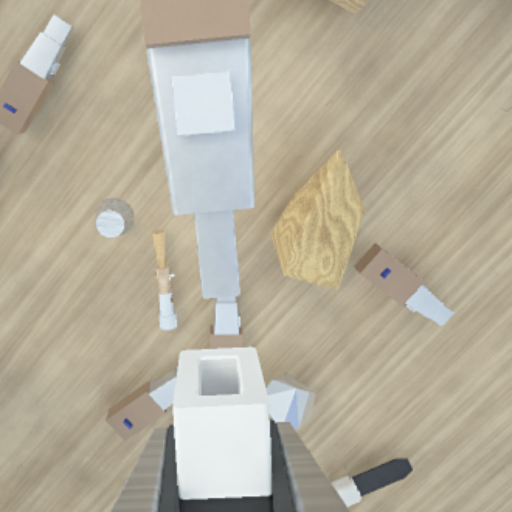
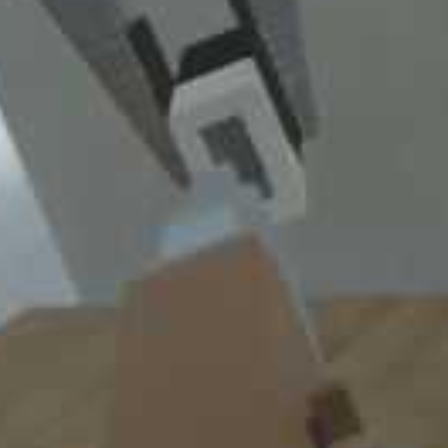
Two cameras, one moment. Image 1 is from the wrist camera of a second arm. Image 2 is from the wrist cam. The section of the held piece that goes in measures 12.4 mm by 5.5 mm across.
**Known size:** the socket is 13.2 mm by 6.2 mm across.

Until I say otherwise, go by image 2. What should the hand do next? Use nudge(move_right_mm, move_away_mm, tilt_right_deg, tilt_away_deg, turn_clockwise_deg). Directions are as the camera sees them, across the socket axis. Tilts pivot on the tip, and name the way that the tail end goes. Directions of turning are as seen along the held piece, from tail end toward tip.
nudge(0.9, -0.6, -2, 1, -1)
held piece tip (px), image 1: [220, 286]
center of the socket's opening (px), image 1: [219, 373]
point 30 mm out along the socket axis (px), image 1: [208, 181]
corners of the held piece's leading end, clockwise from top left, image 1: [204, 278], [236, 275], [239, 295], [203, 298]
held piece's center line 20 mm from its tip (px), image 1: [209, 155]
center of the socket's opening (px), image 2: [237, 165]
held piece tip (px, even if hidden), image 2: [229, 210]
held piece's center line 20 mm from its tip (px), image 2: [233, 284]
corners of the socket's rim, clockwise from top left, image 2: [198, 131], [239, 114], [276, 199], [235, 215]
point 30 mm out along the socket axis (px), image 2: [235, 265]
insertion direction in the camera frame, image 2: [0.02, -0.19, 0.98]
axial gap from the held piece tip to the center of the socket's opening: 13.8 mm
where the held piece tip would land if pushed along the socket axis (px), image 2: [231, 169]
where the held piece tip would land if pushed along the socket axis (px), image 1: [225, 372]
